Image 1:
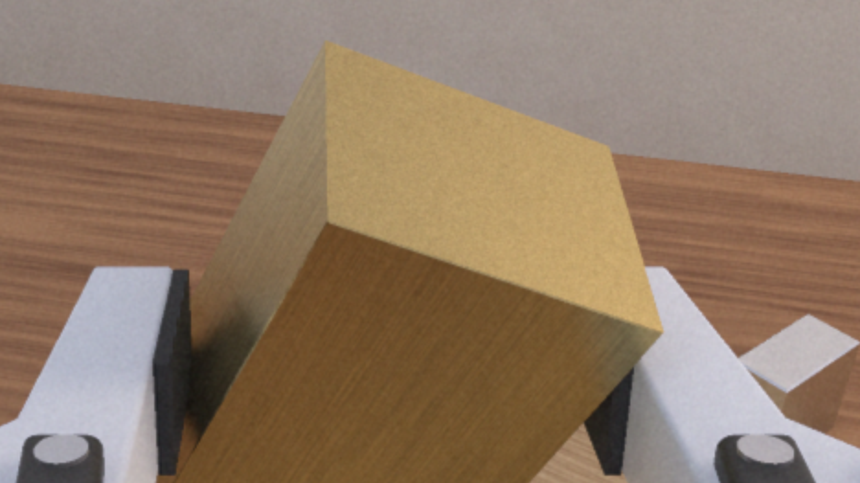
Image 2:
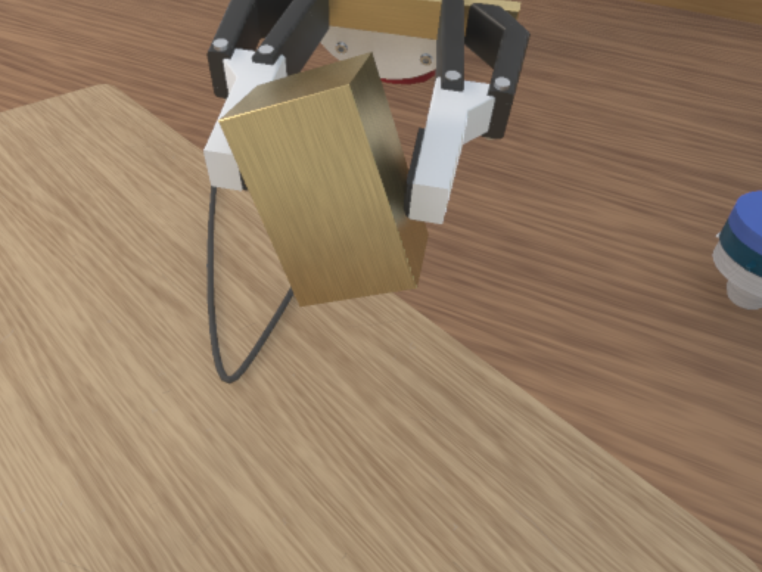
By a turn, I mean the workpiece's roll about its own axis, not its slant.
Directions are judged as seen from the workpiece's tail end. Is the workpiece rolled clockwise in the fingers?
yes
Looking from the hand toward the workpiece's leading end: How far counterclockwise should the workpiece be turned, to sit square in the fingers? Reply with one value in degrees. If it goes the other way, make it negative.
+23
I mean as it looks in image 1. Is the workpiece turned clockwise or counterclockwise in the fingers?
clockwise
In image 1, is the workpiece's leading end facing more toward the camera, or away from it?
away
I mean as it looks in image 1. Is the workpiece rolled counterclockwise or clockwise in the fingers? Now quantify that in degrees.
clockwise, 23°
